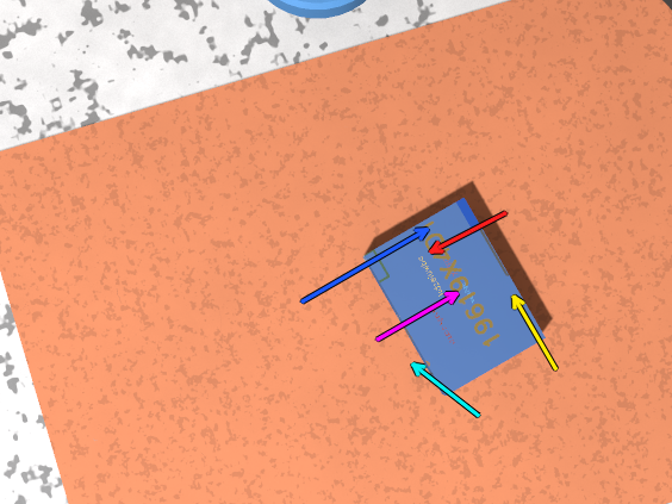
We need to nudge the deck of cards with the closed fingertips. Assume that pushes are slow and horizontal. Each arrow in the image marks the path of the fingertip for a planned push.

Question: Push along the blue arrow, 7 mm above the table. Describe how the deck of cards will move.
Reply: It slides, and turns clockwise by about 40° (seen from above).
